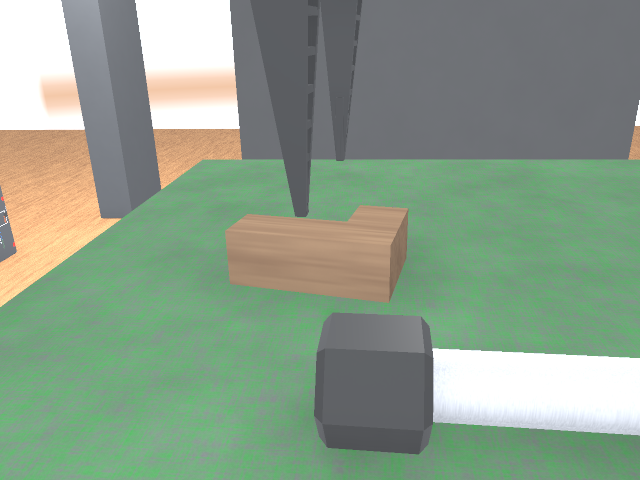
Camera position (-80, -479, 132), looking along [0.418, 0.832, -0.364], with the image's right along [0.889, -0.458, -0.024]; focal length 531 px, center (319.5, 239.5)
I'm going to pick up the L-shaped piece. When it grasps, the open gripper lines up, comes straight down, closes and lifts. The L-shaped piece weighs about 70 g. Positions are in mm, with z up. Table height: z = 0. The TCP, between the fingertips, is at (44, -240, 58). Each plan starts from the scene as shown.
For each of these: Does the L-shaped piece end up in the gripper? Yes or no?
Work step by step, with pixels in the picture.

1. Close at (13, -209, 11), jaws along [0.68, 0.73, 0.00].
Open fingertips: (215, 296) and (281, 228)
Their height above the table: 11 mm
Way in: clear.
The fingers overlap it by 21 mm from their tips.
Width at the pads: 29 mm
Once gripped, the pads press on it head-on.
Weight: about 70 g
Center of mass: (330, 251), 46 mm horizontally from the middle of where it's gripped
The pads can hold that.
Answer: Yes

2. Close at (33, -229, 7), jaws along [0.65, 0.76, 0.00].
Open fingertips: (273, 311) and (321, 238)
Their height above the table: 7 mm
Way in: clear.
The fingers overlap it by 26 mm from their tips.
Width at the pads: 29 mm
Once gripped, the pads press on it head-on.
Weight: about 70 g
Center of mass: (330, 251), 17 mm horizontally from the middle of where it's gripped
The pads can hold that.
Answer: Yes
